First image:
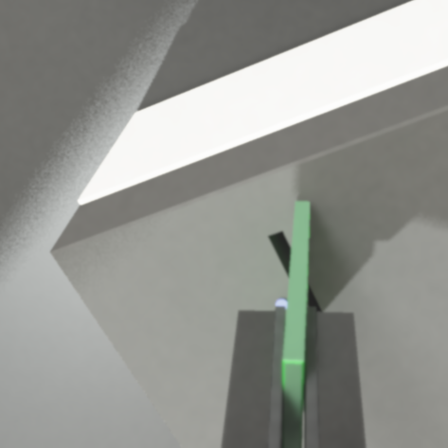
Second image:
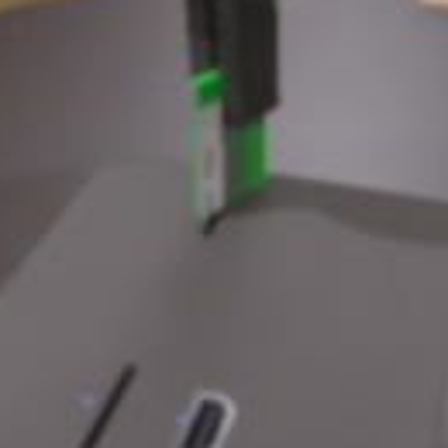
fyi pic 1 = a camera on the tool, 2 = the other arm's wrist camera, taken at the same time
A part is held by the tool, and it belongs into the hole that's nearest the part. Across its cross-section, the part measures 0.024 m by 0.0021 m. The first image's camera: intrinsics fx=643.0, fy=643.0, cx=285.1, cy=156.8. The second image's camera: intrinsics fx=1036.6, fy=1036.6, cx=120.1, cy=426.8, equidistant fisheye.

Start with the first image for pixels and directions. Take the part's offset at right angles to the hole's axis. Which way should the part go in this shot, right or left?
It should go right.

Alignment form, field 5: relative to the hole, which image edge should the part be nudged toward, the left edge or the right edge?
Right edge

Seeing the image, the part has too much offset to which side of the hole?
The left

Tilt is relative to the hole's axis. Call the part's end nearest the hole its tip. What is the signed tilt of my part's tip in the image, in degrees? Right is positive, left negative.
2°

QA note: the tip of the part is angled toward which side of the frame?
Right

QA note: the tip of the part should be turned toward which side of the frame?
Left

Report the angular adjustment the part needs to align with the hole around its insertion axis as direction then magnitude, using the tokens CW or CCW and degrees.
CCW 23

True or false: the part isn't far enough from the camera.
True

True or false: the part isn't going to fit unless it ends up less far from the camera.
False

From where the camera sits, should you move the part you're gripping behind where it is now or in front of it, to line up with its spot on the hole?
Behind
